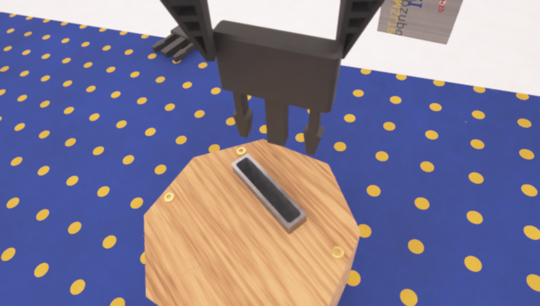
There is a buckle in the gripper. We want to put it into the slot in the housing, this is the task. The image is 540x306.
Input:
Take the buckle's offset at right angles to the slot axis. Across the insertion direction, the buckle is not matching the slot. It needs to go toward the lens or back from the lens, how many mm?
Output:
Toward the lens, 15.4 mm.
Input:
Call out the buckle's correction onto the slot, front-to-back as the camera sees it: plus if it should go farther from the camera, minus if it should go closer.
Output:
-15.4 mm
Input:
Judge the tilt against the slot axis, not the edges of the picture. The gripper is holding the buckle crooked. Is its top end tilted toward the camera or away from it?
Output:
toward
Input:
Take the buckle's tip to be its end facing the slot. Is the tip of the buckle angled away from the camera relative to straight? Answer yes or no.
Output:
yes
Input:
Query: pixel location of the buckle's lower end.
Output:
(277, 140)
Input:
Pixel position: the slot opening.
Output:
(266, 187)
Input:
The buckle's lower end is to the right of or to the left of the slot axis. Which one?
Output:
right
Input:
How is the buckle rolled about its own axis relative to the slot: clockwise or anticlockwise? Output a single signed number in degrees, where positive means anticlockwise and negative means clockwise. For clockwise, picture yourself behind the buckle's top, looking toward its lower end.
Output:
33
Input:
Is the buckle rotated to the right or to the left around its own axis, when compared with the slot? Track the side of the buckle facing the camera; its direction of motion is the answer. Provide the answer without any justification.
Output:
right
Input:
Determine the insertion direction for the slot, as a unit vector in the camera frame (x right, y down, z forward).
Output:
[0.10, 0.62, 0.78]
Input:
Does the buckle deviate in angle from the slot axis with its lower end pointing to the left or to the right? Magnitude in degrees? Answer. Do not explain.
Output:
left, 3°
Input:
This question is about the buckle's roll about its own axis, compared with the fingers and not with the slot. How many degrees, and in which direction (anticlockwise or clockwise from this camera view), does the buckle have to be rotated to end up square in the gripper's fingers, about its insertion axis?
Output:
19°, anticlockwise
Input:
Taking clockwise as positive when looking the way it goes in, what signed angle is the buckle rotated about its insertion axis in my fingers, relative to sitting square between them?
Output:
19°
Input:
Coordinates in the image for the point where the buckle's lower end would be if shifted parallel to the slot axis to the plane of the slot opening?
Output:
(279, 155)
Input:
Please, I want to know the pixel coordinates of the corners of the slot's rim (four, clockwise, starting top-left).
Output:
(234, 164), (247, 156), (302, 213), (288, 224)
